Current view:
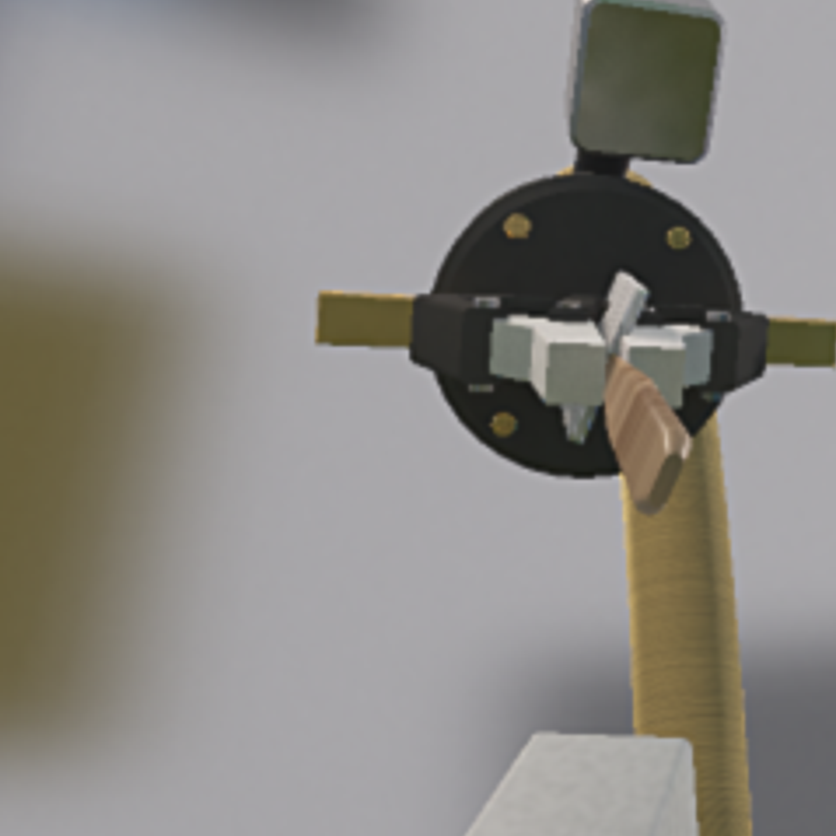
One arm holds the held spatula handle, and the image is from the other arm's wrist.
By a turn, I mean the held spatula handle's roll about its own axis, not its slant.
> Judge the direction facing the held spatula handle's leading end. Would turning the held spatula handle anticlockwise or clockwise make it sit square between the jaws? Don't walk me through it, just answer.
Anticlockwise
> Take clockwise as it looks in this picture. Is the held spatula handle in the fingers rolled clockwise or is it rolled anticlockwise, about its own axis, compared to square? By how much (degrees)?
19° clockwise
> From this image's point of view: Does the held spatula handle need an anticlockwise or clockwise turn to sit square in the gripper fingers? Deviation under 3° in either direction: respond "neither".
Anticlockwise
